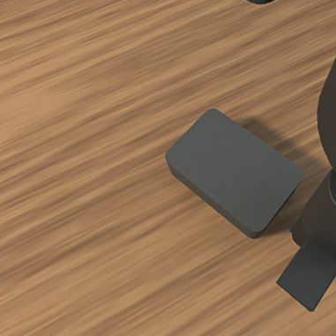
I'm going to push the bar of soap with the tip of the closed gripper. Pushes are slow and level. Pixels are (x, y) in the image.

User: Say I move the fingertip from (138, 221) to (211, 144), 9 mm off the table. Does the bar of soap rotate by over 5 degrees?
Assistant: Yes
